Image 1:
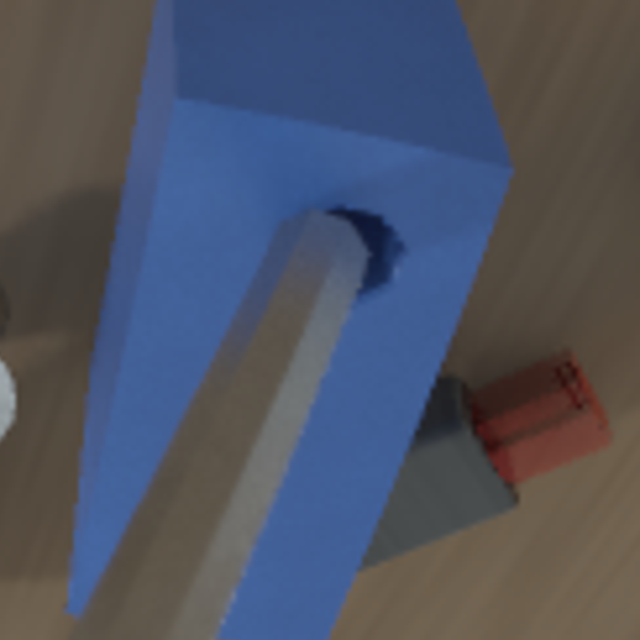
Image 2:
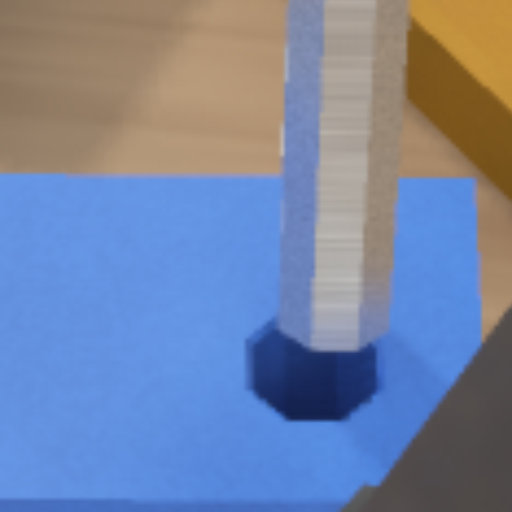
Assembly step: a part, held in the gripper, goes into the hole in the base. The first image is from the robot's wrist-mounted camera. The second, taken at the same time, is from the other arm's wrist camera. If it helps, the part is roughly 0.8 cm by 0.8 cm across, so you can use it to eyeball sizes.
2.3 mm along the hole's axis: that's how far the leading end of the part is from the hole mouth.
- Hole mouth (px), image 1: (346, 256)
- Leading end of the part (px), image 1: (320, 253)
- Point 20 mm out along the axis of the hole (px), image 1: (364, 404)
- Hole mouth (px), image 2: (314, 364)
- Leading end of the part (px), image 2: (333, 315)
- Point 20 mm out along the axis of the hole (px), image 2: (321, 200)
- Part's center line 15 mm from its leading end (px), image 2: (340, 149)
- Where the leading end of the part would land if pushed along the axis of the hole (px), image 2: (332, 333)
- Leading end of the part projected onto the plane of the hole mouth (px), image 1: (318, 238)
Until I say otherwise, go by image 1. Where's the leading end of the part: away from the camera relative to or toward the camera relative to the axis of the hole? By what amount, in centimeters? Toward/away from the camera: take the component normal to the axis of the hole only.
0.22 cm toward
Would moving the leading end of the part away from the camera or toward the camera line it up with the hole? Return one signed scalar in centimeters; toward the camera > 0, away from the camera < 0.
-0.22
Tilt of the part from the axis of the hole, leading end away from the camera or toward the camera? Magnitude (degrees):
6° away
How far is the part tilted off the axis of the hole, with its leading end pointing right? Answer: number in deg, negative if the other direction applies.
15
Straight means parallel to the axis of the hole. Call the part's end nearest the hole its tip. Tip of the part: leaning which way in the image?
Right
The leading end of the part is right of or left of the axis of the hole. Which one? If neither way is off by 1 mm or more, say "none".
Left
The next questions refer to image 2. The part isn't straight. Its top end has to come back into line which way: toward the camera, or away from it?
toward
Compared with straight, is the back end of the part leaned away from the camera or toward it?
Away from the camera
